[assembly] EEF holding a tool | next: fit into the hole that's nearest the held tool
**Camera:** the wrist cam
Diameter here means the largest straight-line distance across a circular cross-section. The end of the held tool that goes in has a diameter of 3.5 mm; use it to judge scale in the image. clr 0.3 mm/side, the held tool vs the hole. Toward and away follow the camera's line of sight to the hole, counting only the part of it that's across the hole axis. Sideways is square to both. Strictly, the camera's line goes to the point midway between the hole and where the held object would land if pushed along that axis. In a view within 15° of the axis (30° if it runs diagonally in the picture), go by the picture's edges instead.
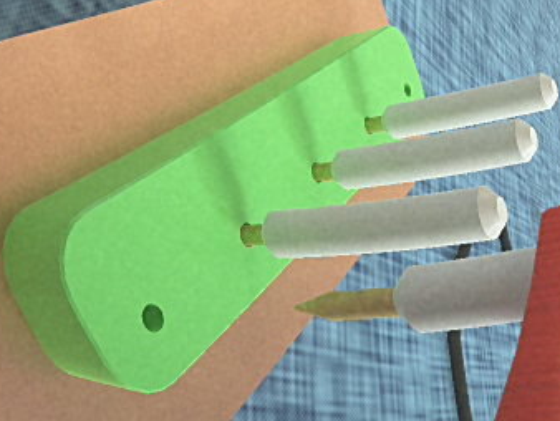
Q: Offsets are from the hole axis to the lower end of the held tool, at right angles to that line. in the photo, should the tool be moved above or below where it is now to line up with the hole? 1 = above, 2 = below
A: 2

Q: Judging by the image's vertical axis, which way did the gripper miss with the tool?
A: Up

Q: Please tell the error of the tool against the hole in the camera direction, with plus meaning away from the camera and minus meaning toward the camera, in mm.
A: +2 mm

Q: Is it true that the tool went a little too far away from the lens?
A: Yes

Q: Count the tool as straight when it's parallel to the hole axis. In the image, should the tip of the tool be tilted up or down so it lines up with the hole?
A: up

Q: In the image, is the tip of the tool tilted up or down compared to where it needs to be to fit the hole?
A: down
